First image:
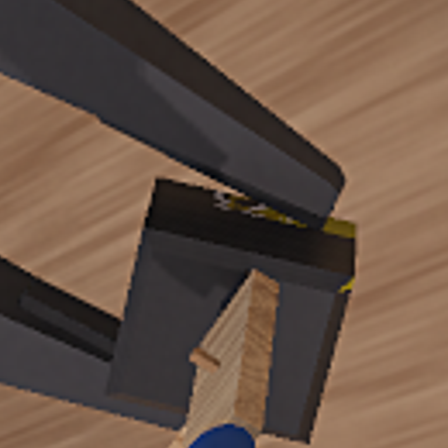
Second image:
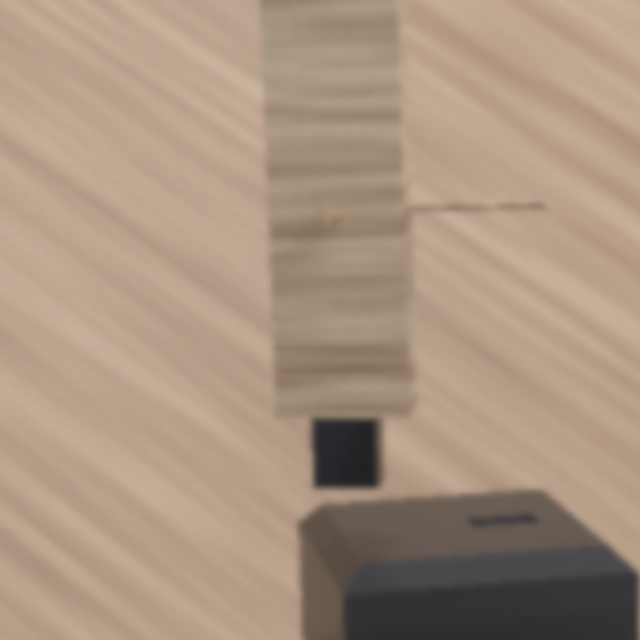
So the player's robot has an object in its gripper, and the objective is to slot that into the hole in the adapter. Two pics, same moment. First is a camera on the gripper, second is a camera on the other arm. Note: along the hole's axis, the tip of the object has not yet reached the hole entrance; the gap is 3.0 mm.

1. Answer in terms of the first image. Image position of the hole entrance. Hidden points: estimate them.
(218, 370)

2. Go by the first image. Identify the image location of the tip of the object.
(243, 291)

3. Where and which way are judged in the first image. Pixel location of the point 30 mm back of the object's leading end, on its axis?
(222, 433)

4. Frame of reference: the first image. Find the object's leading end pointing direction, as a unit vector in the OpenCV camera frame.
[0.10, -0.38, 0.92]

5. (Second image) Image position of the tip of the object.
(349, 486)

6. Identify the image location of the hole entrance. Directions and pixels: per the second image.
(502, 520)

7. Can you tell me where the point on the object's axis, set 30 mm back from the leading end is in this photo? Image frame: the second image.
(333, 46)

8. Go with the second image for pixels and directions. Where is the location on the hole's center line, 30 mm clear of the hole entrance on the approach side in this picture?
(491, 86)

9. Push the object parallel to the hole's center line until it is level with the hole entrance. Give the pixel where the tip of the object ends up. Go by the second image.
(350, 529)

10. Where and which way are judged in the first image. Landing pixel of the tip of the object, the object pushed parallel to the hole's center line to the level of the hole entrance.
(245, 279)

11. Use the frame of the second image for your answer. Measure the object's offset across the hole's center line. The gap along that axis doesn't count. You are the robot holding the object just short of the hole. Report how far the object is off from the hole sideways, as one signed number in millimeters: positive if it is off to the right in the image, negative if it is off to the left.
-10 mm

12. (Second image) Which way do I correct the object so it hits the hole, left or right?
right

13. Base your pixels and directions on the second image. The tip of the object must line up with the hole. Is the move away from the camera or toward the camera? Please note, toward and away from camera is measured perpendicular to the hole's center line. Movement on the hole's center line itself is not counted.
Away

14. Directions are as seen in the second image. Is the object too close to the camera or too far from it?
Too close

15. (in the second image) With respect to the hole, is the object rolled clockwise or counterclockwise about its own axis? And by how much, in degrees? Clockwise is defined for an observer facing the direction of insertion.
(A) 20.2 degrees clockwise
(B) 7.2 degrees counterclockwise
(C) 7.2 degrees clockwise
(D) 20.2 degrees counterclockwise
A

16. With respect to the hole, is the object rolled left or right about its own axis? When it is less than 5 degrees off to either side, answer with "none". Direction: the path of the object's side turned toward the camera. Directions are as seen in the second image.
Left
